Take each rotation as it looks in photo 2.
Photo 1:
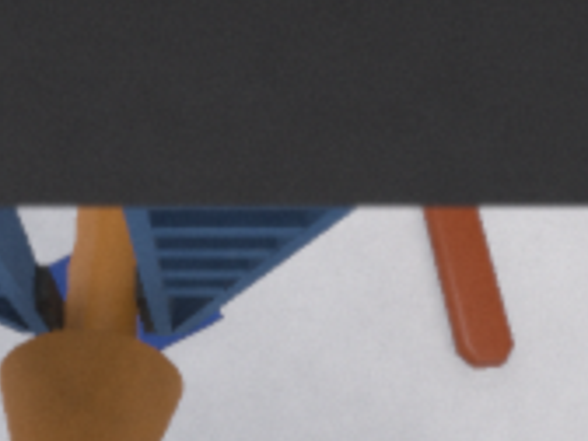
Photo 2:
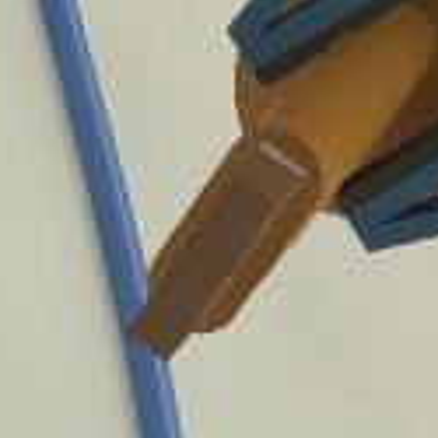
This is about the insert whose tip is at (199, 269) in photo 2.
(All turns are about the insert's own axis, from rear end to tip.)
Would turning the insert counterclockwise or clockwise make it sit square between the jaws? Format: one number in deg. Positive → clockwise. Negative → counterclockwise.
+24
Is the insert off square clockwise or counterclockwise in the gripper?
counterclockwise
